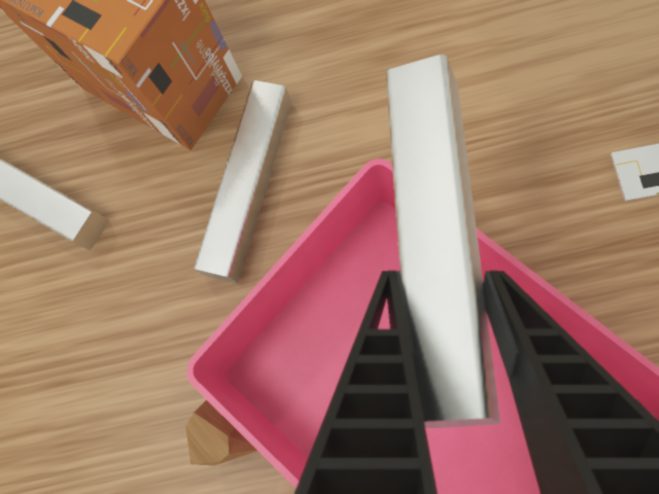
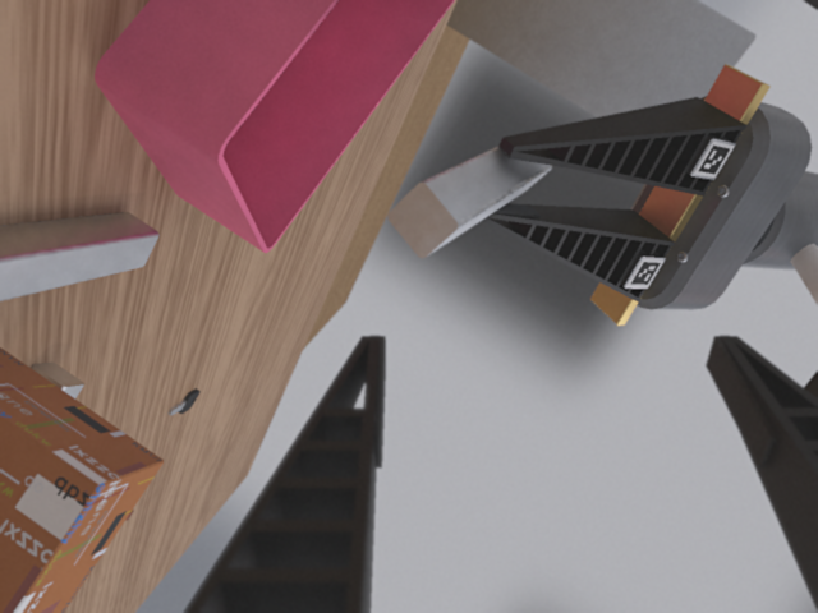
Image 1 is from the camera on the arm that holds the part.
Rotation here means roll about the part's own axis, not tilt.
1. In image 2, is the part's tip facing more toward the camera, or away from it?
Toward
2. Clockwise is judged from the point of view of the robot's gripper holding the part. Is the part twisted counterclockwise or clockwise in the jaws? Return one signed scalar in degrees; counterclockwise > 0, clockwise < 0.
+23
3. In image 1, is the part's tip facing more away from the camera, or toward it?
Away
